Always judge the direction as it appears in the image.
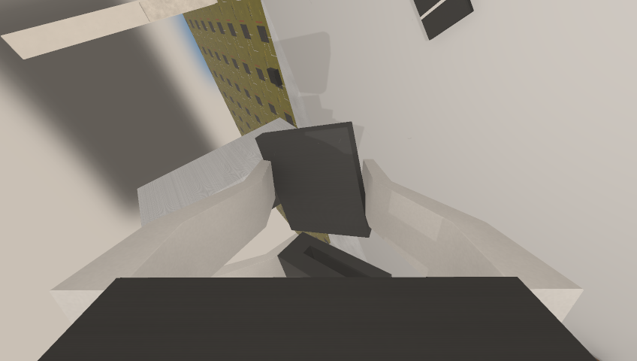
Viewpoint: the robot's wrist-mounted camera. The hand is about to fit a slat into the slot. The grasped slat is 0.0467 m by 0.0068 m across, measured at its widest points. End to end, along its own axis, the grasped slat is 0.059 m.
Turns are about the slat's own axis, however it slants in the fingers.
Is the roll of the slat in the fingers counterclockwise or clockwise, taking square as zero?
Clockwise
